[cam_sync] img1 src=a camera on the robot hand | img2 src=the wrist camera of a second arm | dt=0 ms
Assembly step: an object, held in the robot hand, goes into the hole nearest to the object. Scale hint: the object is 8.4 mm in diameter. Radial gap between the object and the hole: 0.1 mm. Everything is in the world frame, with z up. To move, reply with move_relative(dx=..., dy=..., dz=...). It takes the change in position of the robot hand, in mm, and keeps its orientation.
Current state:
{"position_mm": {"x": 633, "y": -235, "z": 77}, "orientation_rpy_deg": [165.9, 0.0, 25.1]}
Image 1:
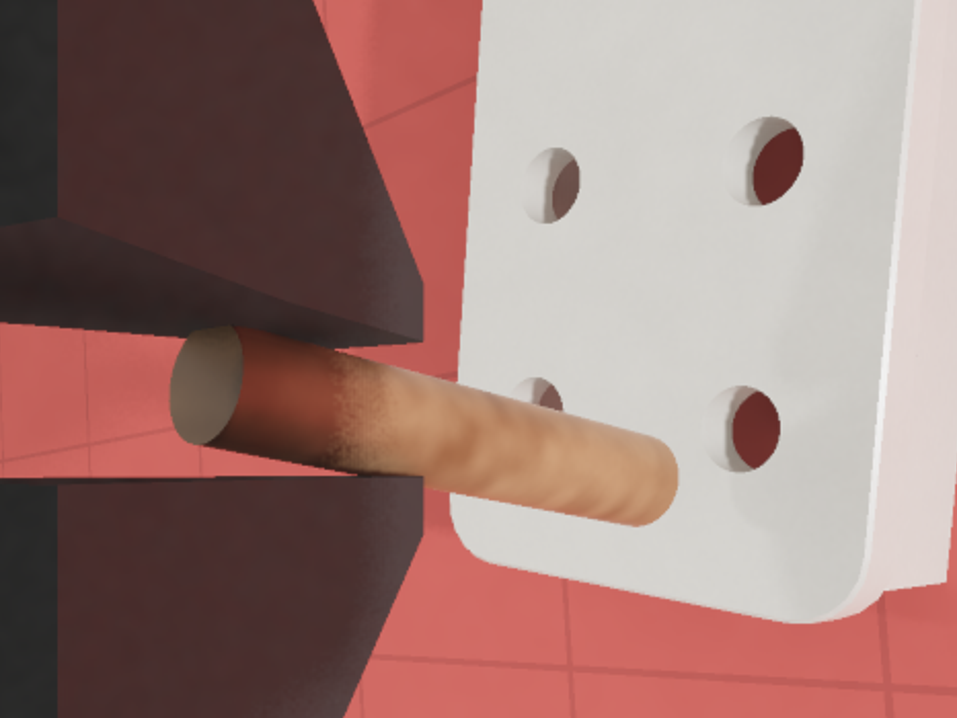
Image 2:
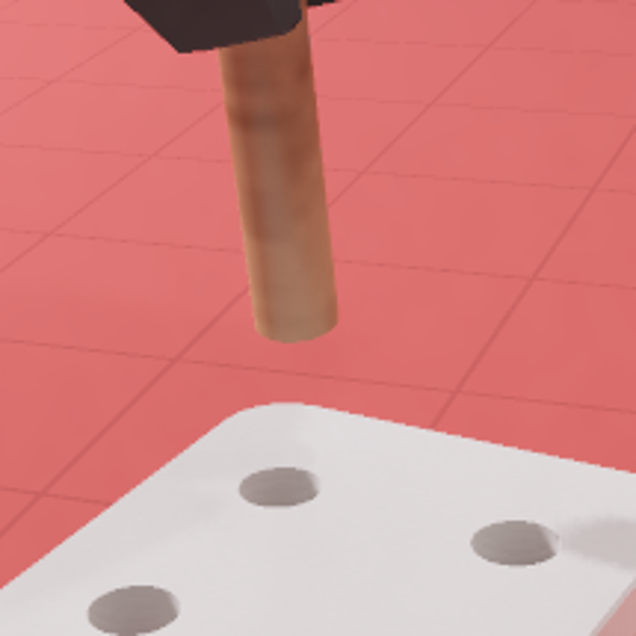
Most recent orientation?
[165.9, 0.0, 25.1]
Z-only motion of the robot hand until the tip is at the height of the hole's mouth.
move_relative(dx=0, dy=0, dz=-16)
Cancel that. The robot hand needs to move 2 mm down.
move_relative(dx=0, dy=0, dz=-2)
